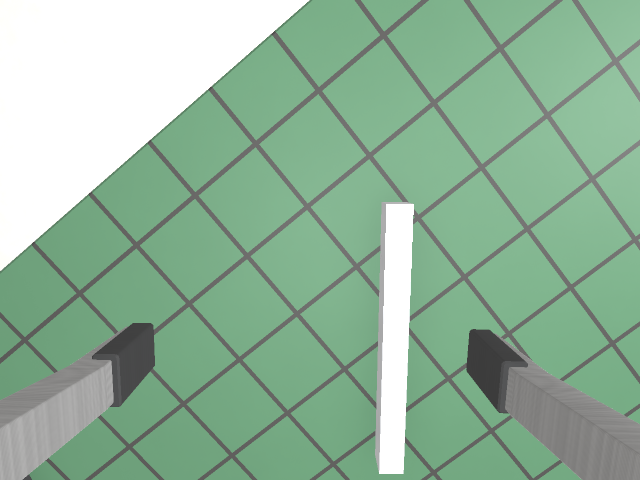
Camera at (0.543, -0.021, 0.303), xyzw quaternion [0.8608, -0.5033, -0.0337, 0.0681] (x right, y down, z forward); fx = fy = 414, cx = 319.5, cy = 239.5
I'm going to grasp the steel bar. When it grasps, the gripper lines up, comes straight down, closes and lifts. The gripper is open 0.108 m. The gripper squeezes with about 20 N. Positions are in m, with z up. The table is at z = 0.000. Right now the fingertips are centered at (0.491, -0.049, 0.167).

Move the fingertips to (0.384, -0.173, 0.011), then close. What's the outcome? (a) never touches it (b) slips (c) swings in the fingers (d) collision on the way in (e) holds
c
